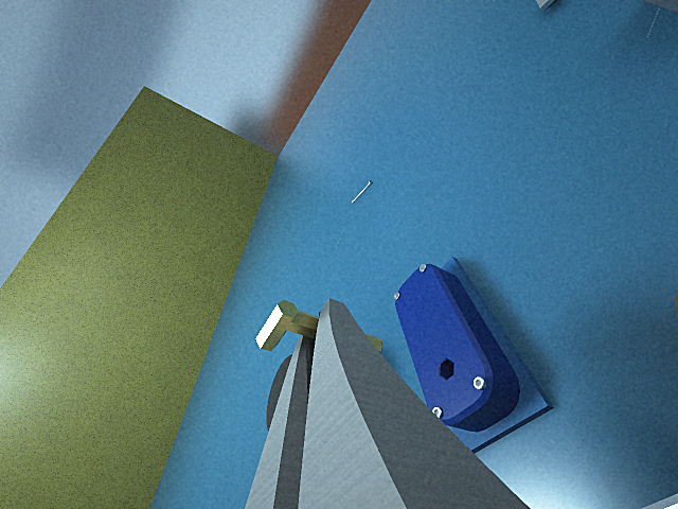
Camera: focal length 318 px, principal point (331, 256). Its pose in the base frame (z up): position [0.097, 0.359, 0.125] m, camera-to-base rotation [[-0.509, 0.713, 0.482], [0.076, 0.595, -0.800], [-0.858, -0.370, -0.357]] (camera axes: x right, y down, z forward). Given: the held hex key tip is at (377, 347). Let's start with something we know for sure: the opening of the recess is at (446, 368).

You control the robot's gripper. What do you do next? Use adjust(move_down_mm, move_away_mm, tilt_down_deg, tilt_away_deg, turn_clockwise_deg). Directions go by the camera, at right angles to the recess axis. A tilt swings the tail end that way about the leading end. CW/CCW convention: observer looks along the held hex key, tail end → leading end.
adjust(-0.6, 2.9, 0, 0, 3)
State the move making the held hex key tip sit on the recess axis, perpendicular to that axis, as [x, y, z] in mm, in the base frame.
[1.6, -2.5, 0.0]
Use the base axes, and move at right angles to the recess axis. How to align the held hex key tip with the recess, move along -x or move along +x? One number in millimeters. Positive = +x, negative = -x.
1.6
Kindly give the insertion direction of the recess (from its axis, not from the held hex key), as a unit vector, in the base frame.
[0.00, 0.00, -1.00]
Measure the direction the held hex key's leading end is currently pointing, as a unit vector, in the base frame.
[-0.01, 0.00, -1.00]
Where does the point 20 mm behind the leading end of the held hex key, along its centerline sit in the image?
(325, 330)
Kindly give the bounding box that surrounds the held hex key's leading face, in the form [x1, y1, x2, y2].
[372, 339, 382, 356]
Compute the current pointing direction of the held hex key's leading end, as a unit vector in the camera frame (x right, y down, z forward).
[0.86, 0.37, 0.35]
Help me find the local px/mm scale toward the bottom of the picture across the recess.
2.7
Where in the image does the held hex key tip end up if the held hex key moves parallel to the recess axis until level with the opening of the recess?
(451, 372)
